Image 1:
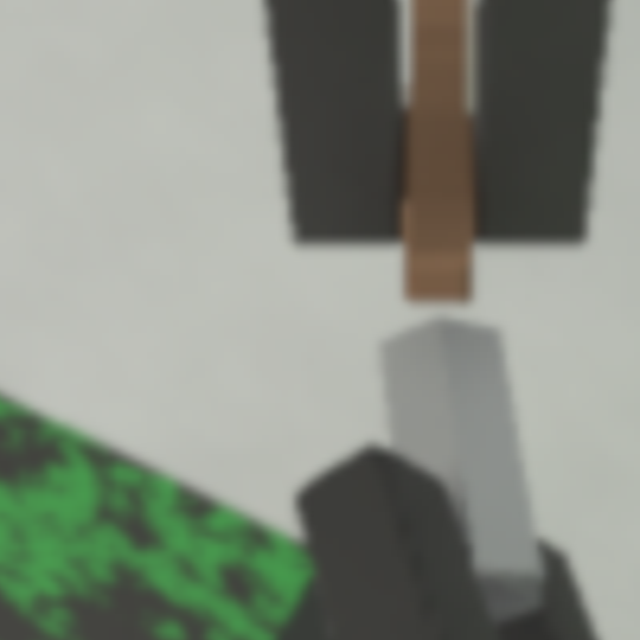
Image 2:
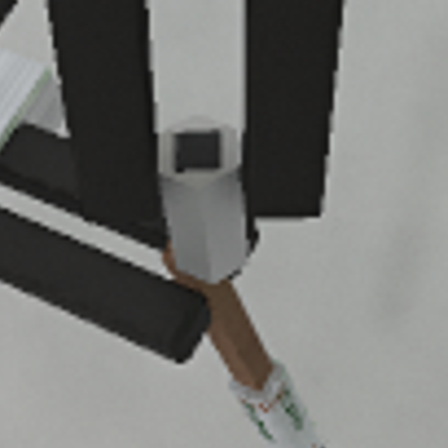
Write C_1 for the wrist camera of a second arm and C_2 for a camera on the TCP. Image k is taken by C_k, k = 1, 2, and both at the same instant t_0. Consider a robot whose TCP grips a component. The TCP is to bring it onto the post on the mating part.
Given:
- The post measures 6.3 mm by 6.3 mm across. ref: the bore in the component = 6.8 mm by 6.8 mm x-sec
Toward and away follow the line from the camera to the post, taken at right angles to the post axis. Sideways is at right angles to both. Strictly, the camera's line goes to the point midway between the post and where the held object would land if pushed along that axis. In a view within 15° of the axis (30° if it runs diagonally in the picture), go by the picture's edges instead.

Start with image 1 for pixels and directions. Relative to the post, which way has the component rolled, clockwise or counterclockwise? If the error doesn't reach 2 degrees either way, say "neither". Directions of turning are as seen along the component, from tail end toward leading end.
counterclockwise
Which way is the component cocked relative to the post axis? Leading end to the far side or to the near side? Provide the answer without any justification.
near side
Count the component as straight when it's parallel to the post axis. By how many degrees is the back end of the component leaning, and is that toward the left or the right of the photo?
7°, toward the right.
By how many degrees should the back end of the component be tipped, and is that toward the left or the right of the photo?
7°, toward the left.
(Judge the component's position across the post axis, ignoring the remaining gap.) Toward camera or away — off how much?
6.2 mm away from the camera.
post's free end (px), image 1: [438, 287]
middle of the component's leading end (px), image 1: [440, 353]
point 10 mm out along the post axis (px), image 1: [438, 371]
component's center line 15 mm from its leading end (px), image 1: [460, 495]
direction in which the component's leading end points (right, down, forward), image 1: [-0.12, -0.84, 0.54]
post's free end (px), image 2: [183, 245]
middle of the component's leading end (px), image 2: [212, 250]
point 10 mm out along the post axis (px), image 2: [165, 213]
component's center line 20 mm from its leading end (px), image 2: [200, 172]
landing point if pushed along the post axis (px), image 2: [216, 257]
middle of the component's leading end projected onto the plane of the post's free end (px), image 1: [440, 333]
